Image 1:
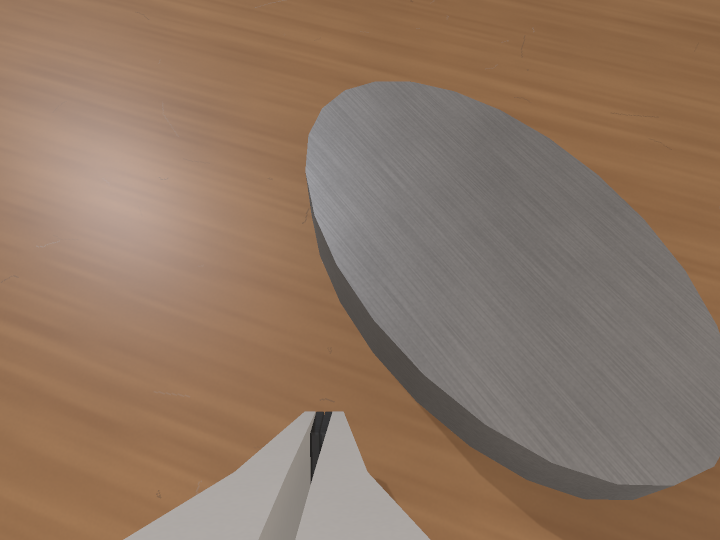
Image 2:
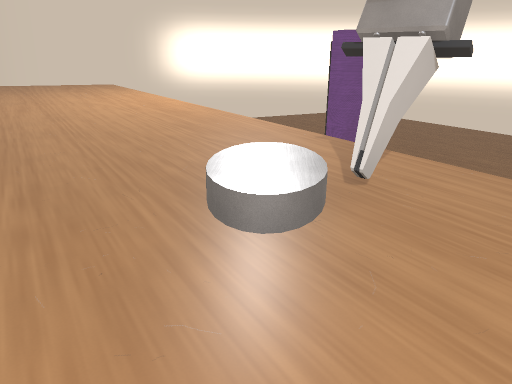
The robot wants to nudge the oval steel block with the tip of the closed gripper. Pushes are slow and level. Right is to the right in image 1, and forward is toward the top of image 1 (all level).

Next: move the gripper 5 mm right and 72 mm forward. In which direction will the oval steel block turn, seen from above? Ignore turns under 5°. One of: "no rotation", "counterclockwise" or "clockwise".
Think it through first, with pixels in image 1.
The push goes from (324, 444) to (347, 210).
In image 1, it goes mostly up.
The center of mass is at (486, 262).
The push's line passes left of the center of mass.
Pushing up, left of the center of mass, turns it clockwise.
Answer: clockwise

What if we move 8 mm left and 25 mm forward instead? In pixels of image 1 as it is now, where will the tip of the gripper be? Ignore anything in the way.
(297, 350)

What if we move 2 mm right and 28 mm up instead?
(327, 413)

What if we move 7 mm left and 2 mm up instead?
(294, 442)

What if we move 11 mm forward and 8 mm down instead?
(327, 409)
